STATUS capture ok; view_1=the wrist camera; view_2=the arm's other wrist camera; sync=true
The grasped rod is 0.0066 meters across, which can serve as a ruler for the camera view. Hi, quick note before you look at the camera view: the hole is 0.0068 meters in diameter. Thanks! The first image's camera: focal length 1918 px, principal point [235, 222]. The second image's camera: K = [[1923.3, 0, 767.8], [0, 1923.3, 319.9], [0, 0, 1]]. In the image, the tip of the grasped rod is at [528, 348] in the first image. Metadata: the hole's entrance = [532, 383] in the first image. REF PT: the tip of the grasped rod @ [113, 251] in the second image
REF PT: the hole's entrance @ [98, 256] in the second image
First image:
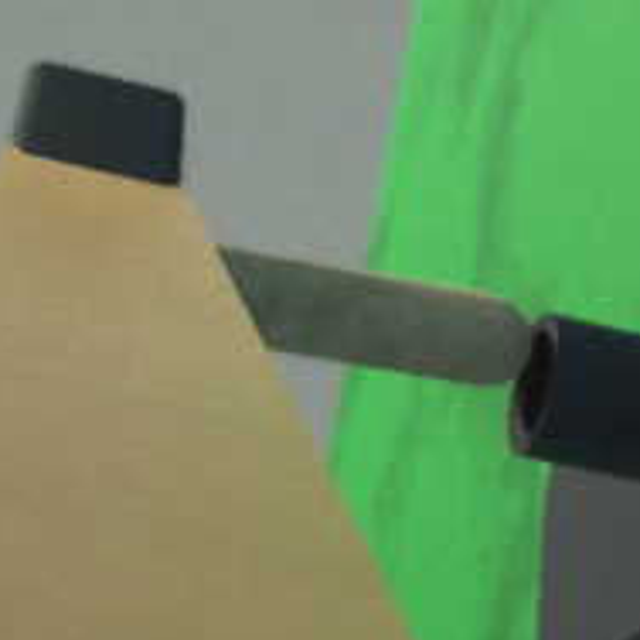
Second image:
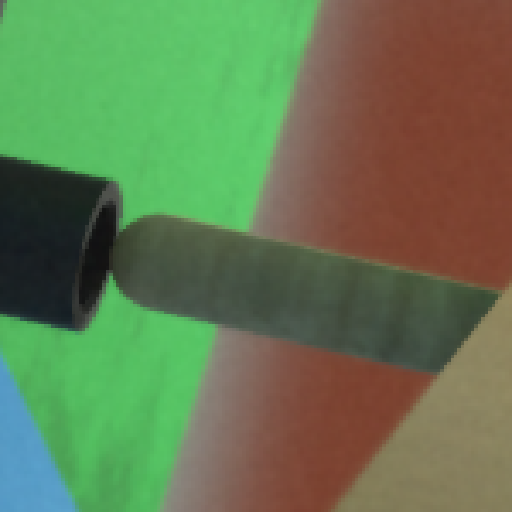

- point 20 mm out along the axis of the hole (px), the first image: [254, 320]
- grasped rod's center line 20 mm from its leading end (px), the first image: [253, 298]
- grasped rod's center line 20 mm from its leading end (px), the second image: [407, 319]
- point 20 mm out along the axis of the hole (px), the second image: [402, 324]
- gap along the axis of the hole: 0.2 mm
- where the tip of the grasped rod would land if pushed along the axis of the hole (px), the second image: [110, 250]
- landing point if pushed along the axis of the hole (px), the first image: [531, 349]
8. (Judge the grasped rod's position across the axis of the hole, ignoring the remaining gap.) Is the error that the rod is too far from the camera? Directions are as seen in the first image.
Yes
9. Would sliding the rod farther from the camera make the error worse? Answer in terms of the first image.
Yes
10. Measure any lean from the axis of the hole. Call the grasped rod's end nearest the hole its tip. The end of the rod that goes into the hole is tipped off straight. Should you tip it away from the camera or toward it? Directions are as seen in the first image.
toward
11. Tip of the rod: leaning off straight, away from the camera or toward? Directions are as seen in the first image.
Away
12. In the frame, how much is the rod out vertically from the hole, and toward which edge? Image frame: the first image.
2.3 mm, toward the top edge
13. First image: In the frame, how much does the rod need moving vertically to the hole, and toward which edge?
2.3 mm, toward the bottom edge
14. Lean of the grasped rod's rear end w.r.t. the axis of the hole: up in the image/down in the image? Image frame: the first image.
down
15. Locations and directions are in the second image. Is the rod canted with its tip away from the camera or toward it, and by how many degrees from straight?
Tip away from the camera, 3°
